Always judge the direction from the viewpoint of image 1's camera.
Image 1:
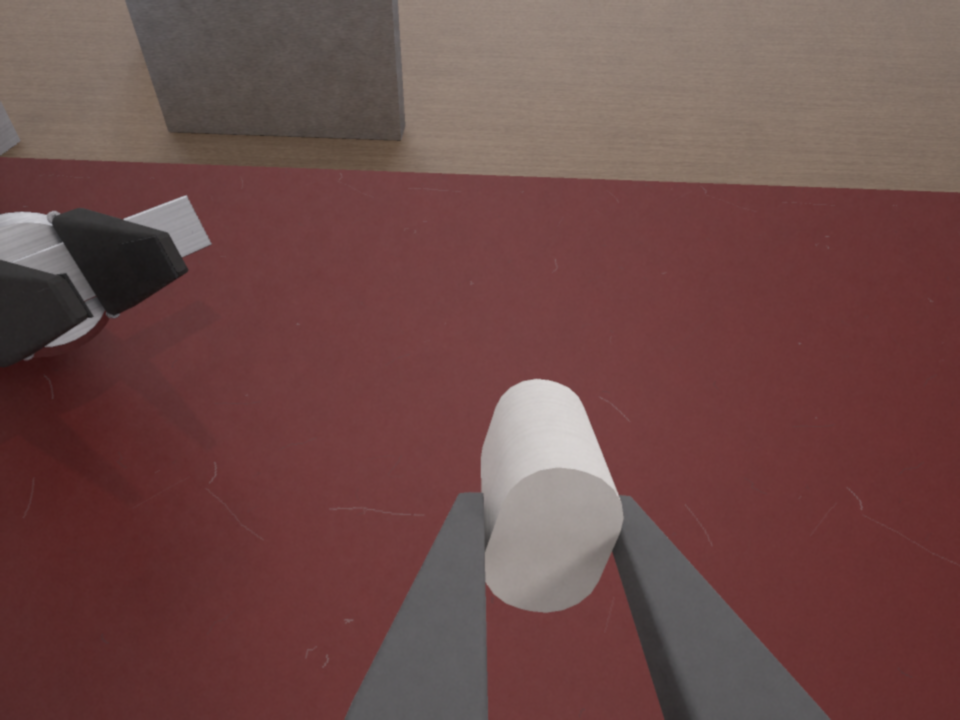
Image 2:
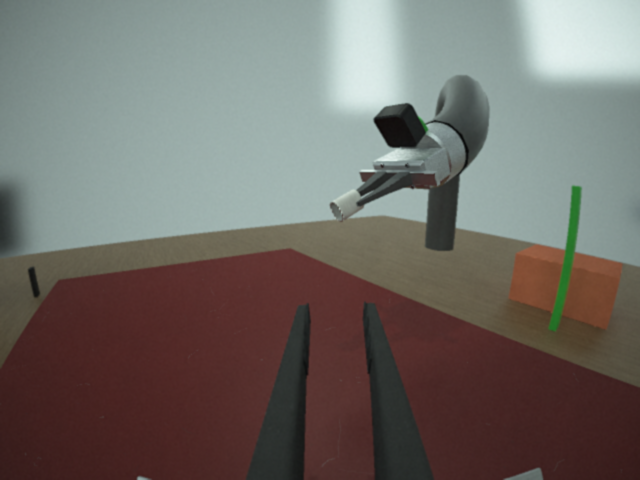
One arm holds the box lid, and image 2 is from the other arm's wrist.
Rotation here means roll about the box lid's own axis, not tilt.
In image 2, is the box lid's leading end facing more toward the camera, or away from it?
toward

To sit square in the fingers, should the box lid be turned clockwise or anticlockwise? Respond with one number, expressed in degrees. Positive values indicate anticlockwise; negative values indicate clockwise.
15
